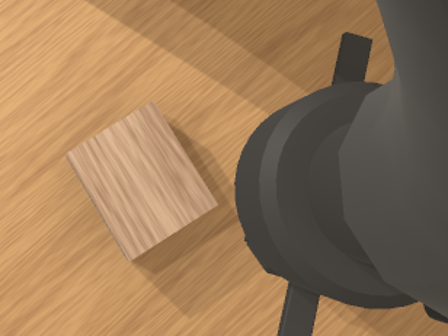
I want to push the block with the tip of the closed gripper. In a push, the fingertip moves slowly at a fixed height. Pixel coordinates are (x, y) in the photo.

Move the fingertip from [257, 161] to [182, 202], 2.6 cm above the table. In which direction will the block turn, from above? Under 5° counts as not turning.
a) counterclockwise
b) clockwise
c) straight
b

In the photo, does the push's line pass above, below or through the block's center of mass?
Below it

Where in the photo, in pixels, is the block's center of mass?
[138, 180]

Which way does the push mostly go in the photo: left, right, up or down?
left
